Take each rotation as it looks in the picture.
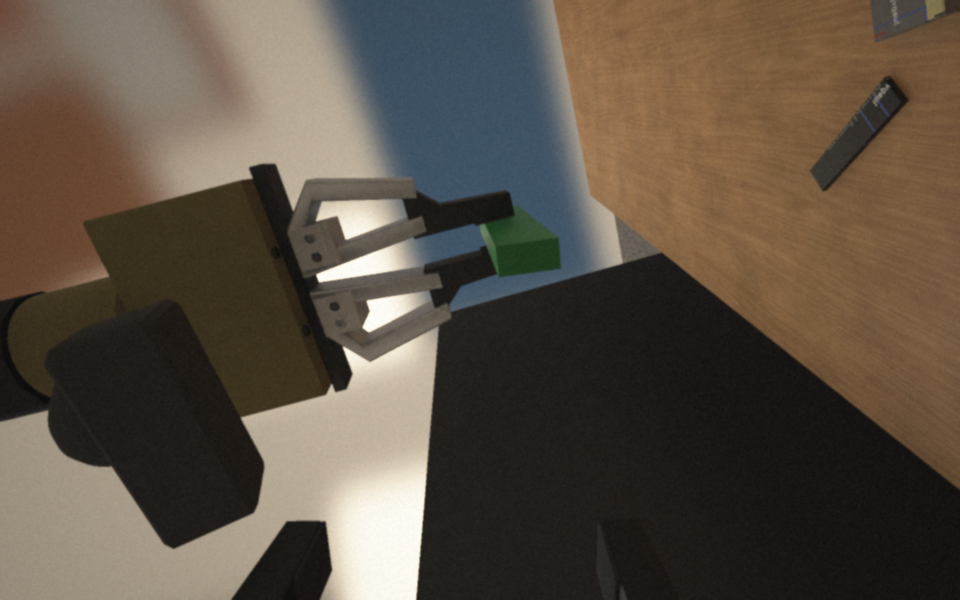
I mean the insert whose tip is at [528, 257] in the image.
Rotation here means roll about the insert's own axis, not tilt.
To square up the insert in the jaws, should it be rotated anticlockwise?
yes
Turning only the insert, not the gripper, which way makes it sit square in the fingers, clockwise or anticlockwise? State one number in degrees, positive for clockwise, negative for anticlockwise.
-6.9
